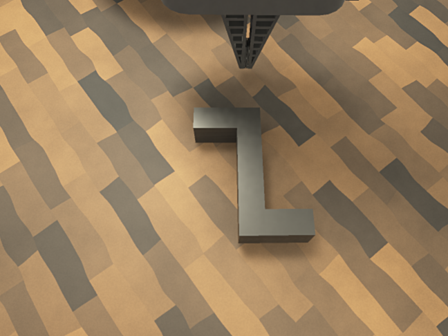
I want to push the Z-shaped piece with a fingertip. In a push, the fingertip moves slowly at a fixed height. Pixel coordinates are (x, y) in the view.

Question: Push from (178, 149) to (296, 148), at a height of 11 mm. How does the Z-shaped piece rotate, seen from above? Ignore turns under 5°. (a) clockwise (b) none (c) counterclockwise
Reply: a
